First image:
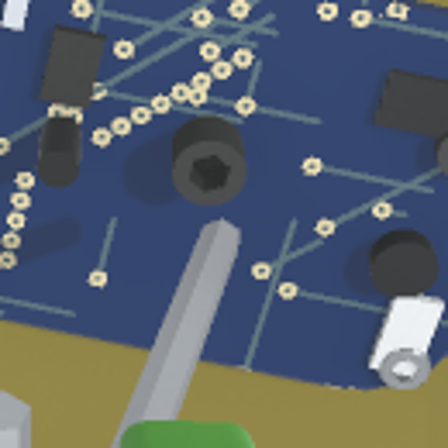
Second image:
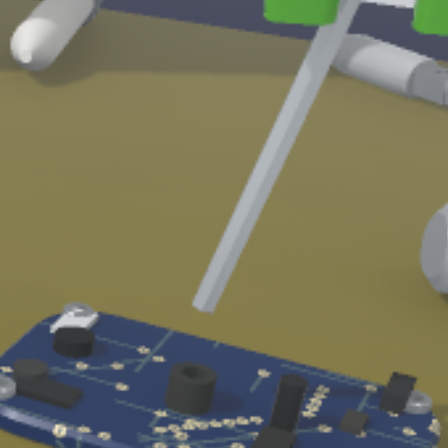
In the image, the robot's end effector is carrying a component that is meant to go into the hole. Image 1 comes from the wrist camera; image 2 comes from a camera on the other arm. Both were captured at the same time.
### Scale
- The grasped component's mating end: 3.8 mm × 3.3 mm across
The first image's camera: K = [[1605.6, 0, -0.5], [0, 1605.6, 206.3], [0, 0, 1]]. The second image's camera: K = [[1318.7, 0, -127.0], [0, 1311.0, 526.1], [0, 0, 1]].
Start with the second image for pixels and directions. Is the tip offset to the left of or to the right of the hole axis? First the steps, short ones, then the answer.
Tip at (202, 306), hole at (193, 372)
Gap along the axis ≈ 10.4 mm
Pushed straight in, it lands at (189, 369)
Its miss has a component of 4.8 px to the left
Scale that way ≈ 6.7 px/mm
Offset = 4.8 / 6.7 = 0.7 mm
Final answer: Left
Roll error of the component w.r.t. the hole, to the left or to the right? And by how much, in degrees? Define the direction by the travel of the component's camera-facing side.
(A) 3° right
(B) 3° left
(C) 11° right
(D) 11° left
C
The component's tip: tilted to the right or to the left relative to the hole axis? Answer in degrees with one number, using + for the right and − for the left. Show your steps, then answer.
Tip at (202, 306)
30 mm back along its center line: (289, 120)
If it were straight, that would be at (244, 104)
The difference has a component of 47.8 px to the right
At about 7.64 px/mm, that's 47.8 / 7.64 = 6.3 mm
Its tail end leans asin(6.3 / 30) = 12° that way, so its tip points to the left
Final answer: -12
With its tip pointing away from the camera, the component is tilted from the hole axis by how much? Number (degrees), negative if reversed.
+4
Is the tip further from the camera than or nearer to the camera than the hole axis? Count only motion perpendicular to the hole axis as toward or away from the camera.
Further
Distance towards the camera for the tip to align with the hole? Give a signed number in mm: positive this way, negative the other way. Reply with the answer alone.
+0.9
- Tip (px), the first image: (221, 236)
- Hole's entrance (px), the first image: (209, 173)
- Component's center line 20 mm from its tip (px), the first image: (179, 342)
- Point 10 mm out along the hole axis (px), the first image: (213, 225)
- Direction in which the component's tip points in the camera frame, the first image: [0.29, -0.41, 0.87]
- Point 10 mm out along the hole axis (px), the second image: (206, 312)
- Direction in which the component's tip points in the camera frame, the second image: [-0.23, 0.73, 0.65]
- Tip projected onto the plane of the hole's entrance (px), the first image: (216, 182)
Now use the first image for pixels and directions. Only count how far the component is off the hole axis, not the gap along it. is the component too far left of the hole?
no
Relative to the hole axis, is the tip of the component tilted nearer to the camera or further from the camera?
Further
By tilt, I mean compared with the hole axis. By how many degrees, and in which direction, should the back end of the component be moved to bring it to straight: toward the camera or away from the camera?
6°, away from the camera
